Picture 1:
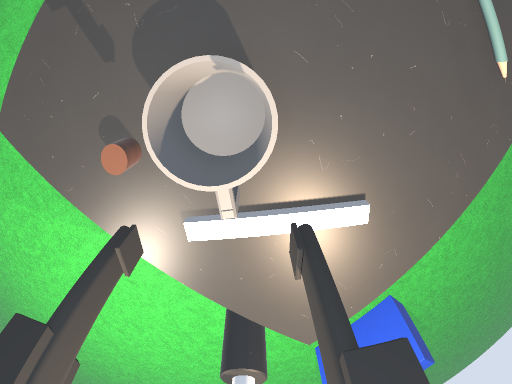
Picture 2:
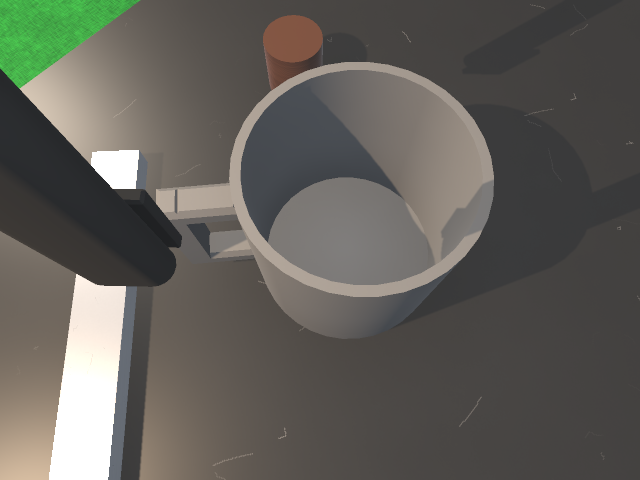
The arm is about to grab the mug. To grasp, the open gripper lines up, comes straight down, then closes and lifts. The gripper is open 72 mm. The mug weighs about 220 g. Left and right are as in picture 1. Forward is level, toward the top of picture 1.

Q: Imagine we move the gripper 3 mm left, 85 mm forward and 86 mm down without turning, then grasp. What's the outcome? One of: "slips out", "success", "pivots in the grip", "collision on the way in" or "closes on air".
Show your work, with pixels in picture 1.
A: Open fingertips: (172, 70) and (272, 64)
Their height above the table: 46 mm
Way in: clear.
The fingers overlap it by 37 mm from their tips.
They meet a corner or a slope.
That's too steep for friction to hold.
Answer: slips out
